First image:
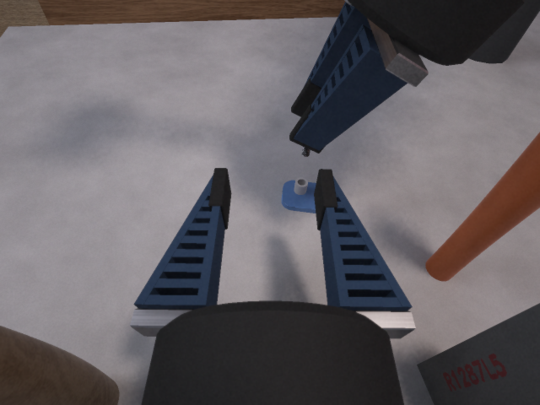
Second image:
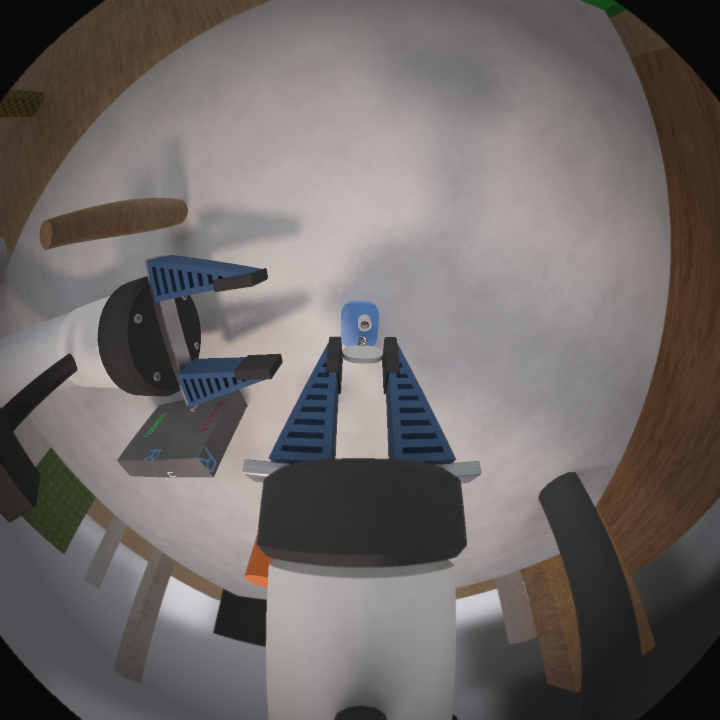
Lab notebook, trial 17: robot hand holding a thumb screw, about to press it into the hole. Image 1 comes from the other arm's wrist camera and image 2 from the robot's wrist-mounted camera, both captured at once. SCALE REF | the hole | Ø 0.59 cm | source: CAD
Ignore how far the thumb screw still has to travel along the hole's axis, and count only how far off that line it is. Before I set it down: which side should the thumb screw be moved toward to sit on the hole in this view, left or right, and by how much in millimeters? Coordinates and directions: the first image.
Right, 1 millimeter
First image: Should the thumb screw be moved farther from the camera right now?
Yes
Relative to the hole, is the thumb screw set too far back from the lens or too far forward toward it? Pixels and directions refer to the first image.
Too far forward toward the lens, 2 mm.
